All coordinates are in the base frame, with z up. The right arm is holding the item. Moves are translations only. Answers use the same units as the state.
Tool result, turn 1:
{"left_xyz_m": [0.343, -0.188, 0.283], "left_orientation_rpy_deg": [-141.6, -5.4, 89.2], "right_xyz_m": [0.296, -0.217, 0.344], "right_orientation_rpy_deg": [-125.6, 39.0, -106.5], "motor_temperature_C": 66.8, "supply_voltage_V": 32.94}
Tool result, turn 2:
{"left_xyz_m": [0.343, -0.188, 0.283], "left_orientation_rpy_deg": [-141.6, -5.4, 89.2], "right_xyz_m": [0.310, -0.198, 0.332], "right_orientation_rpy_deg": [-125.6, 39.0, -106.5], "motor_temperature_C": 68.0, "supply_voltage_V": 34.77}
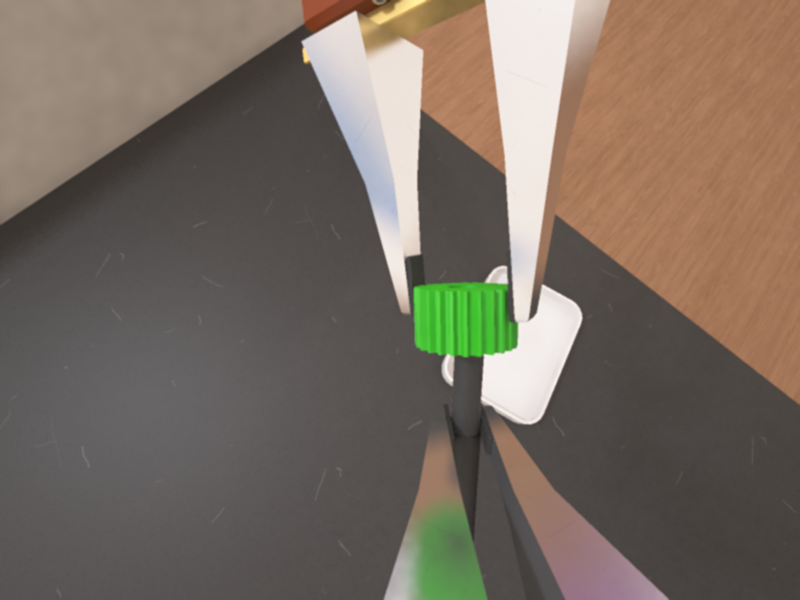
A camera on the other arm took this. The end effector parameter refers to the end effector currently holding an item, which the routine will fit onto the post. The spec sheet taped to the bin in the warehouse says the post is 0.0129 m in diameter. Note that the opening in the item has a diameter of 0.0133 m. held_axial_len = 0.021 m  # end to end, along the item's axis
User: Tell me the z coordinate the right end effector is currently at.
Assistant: 0.332
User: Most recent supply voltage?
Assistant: 34.77 V
